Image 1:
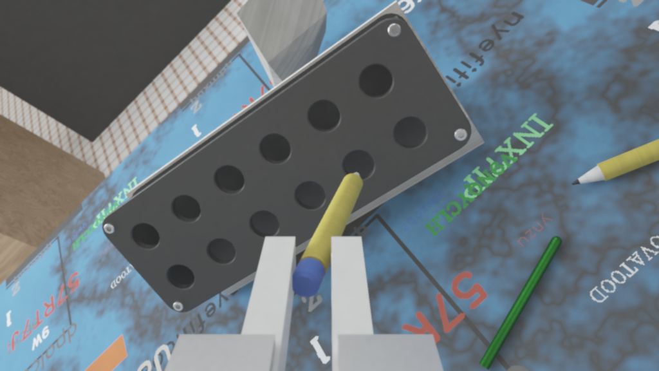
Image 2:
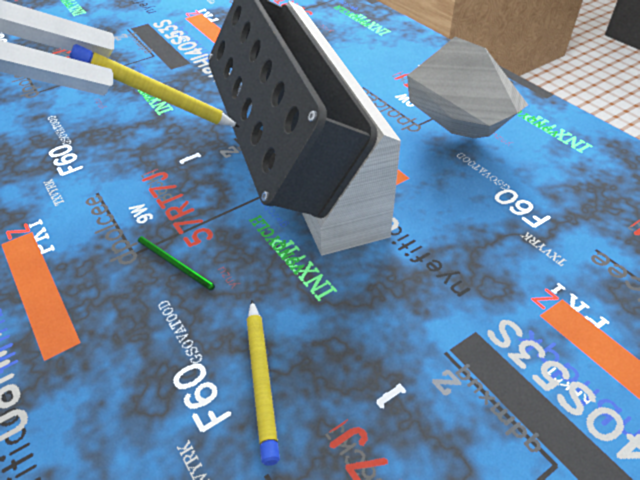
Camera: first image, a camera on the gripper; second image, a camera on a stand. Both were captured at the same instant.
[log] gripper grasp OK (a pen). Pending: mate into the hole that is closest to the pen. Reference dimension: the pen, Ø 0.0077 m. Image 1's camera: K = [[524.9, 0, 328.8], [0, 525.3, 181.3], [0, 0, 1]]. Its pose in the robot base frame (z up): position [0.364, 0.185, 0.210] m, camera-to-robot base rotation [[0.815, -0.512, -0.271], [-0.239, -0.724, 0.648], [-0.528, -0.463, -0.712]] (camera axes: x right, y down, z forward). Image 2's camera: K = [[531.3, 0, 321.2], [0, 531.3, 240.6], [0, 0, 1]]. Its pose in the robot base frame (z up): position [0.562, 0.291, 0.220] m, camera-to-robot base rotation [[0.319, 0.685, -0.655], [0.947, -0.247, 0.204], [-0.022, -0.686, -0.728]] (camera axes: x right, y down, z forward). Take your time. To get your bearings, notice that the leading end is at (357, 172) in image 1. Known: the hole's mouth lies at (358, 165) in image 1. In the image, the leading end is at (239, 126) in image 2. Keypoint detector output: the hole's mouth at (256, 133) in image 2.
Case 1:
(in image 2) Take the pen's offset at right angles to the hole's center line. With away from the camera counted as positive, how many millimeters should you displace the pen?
0.8 mm

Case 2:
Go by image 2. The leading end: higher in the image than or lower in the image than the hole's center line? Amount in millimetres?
0.4 mm higher
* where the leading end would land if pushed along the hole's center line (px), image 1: (358, 163)
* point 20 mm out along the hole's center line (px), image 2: (223, 122)
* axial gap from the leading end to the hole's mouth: 11.0 mm
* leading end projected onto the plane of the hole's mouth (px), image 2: (257, 132)

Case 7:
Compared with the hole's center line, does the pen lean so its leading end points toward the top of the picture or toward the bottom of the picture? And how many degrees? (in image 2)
6.2° down
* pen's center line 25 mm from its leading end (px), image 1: (346, 195)
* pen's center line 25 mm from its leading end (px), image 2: (196, 107)
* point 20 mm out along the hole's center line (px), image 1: (357, 182)
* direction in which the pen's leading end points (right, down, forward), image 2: [0.80, 0.28, 0.53]

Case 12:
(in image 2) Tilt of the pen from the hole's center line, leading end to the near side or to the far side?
near side

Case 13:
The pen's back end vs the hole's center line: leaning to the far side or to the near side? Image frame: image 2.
far side
